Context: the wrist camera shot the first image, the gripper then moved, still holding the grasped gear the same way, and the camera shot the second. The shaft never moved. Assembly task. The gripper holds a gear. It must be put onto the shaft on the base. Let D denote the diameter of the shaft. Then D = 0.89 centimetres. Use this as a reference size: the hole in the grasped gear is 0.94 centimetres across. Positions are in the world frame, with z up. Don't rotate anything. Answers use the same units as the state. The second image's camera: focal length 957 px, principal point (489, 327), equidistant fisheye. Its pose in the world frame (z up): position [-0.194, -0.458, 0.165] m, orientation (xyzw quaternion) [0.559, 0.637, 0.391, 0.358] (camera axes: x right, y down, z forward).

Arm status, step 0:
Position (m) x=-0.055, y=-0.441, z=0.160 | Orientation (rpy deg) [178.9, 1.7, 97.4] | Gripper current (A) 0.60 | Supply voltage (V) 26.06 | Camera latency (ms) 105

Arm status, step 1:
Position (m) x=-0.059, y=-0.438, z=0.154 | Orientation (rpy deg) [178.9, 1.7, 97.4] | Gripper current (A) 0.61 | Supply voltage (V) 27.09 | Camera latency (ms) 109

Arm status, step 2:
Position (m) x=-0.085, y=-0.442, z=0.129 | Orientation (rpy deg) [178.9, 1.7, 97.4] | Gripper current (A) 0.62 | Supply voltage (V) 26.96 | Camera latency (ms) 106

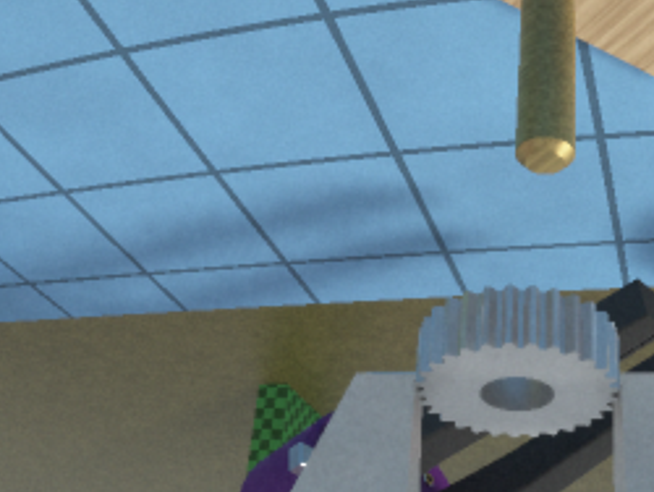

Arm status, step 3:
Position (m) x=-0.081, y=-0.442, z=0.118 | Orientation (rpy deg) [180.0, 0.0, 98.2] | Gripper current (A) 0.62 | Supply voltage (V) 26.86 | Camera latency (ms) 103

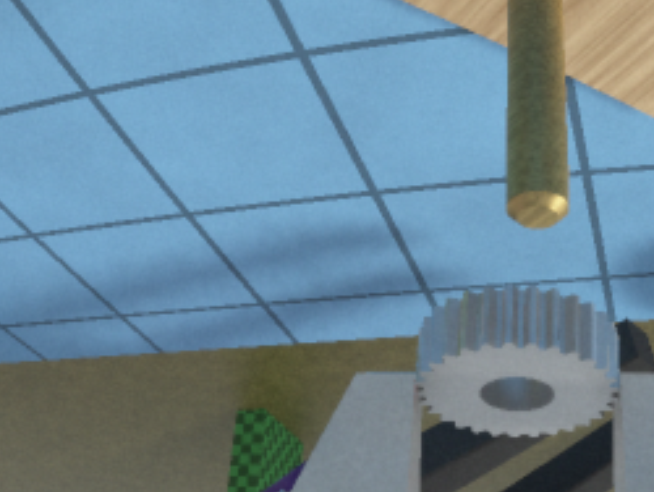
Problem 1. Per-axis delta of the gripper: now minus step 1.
x=-0.022, y=-0.004, z=-0.036
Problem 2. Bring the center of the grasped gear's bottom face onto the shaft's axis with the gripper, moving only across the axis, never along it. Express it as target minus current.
x=0.000, y=0.003, z=0.000
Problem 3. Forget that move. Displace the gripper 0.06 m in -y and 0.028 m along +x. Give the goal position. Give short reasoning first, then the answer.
Now at x=-0.081, y=-0.442, z=0.118
Move by x=0.028, y=-0.060, z=0.000
x: -0.081 + 0.028 = -0.053
y: -0.442 - 0.060 = -0.502
z: 0.118 + 0.000 = 0.118
So: x=-0.053, y=-0.502, z=0.118
